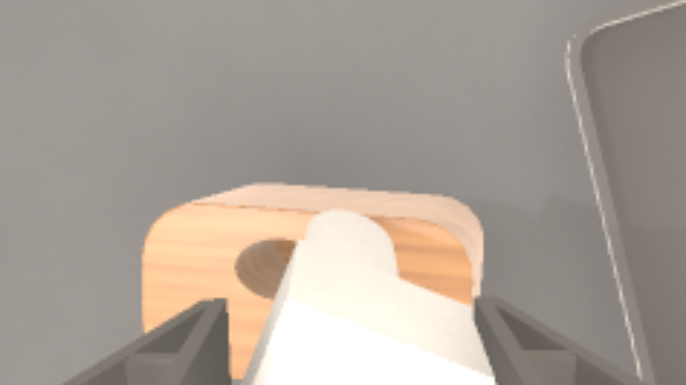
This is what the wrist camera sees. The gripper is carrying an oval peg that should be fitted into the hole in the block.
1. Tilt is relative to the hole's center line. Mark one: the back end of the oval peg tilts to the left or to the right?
right
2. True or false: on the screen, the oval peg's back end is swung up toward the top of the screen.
False
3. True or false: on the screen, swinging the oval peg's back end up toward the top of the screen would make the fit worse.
False
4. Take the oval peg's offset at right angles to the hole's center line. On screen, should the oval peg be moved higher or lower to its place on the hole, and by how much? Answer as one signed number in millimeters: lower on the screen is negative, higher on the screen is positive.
-5.9 mm
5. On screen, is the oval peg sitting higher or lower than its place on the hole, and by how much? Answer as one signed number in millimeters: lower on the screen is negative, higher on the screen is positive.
+5.9 mm
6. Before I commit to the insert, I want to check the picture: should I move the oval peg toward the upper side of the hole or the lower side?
Move it toward the lower side in the picture.
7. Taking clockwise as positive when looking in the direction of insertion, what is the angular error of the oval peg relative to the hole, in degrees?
19°
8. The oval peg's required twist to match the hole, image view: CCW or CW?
CCW
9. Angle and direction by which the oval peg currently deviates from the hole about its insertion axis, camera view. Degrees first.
19° clockwise
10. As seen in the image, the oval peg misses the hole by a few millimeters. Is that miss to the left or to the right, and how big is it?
To the right, 13.5 mm
